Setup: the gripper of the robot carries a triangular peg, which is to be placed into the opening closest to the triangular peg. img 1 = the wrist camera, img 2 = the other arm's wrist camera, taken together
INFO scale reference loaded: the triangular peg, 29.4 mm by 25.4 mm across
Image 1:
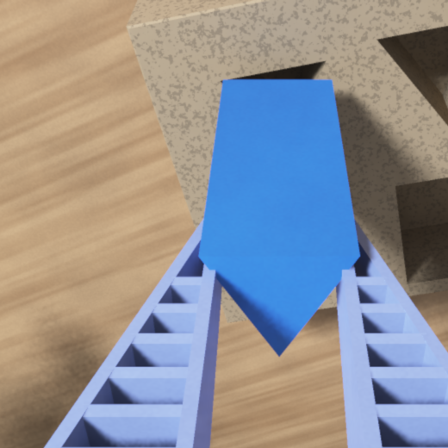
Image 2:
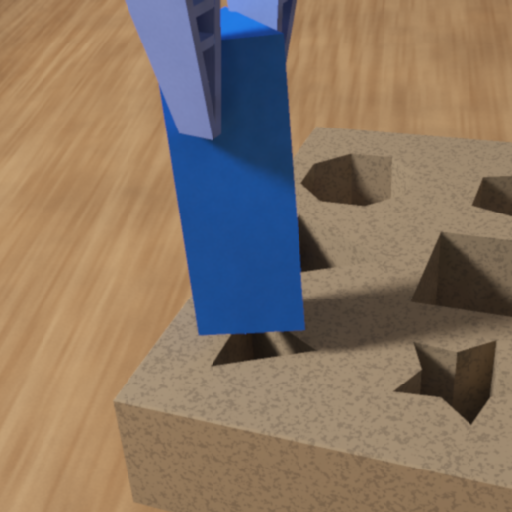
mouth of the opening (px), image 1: (278, 99)
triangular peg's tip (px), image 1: (277, 108)
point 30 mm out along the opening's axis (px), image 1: (278, 152)
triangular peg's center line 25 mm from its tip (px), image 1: (278, 152)
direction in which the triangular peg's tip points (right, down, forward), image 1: [-0.01, -0.60, 0.80]
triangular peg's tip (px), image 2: (252, 315)
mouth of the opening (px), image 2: (258, 340)
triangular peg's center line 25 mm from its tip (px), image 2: (243, 237)
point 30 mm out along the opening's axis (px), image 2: (252, 250)
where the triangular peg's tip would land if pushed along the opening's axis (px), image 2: (254, 339)
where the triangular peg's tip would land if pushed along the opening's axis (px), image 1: (277, 95)
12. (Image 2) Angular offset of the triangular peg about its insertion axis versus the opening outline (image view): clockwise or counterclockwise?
clockwise
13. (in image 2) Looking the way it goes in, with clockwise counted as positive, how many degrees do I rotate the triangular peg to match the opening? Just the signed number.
-11
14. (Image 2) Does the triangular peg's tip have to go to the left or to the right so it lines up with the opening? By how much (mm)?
right, 1.2 mm
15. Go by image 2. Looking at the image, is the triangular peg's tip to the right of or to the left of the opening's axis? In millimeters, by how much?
left, 1.2 mm
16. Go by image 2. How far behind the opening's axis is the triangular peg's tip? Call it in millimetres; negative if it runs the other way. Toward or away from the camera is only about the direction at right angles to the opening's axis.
0.5
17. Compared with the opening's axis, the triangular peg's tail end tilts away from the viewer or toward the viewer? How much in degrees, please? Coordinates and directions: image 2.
away, 2°
